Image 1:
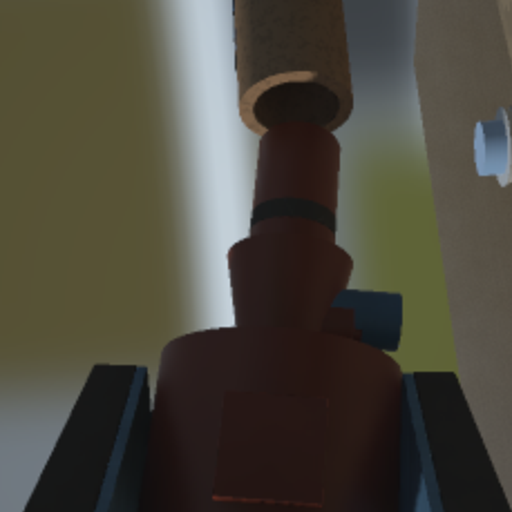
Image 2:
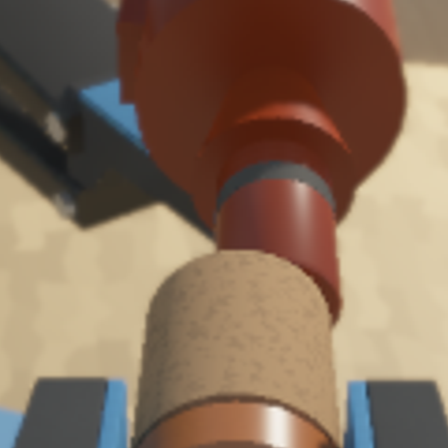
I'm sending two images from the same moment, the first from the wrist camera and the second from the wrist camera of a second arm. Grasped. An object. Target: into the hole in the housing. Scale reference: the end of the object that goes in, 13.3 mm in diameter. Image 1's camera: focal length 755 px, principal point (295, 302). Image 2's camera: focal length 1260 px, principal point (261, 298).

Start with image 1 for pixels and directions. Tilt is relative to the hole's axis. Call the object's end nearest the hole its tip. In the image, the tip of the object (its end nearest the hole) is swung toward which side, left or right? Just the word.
right
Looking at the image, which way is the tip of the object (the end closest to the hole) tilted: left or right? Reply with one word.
right
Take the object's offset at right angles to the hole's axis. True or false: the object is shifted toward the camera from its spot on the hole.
False
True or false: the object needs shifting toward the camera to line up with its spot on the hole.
True
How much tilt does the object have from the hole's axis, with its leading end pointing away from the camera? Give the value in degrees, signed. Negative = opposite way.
1
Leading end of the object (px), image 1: (300, 144)
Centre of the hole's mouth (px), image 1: (296, 109)
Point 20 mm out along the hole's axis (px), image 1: (304, 219)
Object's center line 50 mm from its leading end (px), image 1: (274, 448)
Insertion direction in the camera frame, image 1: [-0.06, -0.93, 0.37]
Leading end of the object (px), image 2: (278, 311)
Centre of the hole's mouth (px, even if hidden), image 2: (238, 328)
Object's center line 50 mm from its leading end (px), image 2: (269, 59)
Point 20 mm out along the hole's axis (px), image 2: (239, 227)
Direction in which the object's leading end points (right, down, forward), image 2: [0.01, 0.66, -0.75]
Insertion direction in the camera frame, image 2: [0.01, 0.55, -0.84]
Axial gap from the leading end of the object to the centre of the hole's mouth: 4 mm
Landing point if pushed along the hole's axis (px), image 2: (279, 333)
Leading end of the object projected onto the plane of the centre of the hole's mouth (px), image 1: (298, 124)
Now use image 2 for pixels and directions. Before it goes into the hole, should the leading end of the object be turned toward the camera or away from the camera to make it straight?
toward
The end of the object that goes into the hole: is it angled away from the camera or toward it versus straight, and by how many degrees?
Away from the camera, 8°
